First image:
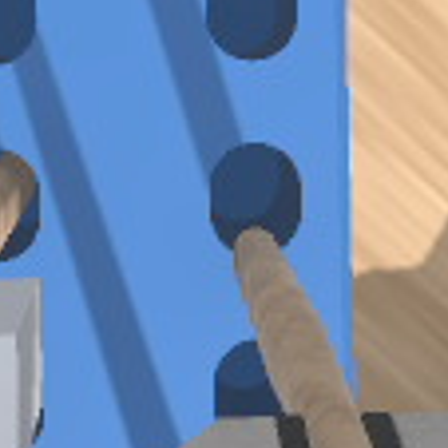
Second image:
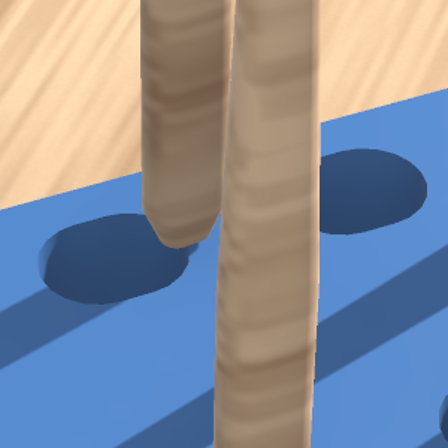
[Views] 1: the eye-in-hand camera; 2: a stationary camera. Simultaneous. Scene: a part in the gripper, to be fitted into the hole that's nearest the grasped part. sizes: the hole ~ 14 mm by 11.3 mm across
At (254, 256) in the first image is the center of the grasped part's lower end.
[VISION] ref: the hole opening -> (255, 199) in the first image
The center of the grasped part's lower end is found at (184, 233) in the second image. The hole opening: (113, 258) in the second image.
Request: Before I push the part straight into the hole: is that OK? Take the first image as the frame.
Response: No. Roll the part 4.4° clockwise, as seen from its rear end. Shift the part 6.9 mm up in the image. Then push it straight in.
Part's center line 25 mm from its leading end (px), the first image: (269, 291)
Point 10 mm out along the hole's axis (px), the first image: (261, 209)
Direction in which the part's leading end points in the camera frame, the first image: [-0.02, 0.01, 1.00]
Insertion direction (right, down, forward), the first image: [-0.02, 0.01, 1.00]
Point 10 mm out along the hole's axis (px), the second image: (111, 173)
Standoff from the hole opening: 0.8 mm
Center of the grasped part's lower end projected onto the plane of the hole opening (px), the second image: (184, 240)
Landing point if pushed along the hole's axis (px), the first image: (253, 255)
